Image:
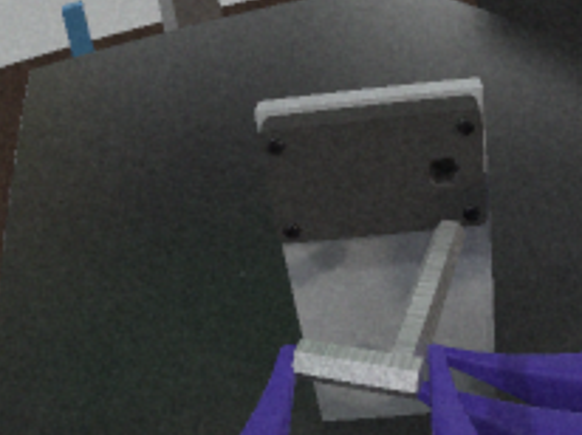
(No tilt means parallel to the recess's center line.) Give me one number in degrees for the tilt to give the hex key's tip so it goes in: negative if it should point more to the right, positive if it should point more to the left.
+14°

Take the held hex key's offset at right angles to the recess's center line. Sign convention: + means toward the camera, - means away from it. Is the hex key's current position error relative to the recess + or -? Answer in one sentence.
The error is -.

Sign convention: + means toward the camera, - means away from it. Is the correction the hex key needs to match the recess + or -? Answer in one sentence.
The correction is +.

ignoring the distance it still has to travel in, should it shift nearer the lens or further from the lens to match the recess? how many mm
nearer the lens, 7.2 mm

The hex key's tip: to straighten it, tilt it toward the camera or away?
Toward, by 5°.

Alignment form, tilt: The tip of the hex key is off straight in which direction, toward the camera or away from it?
The tip is off straight by 5° away from the camera.

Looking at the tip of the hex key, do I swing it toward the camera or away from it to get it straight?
Toward
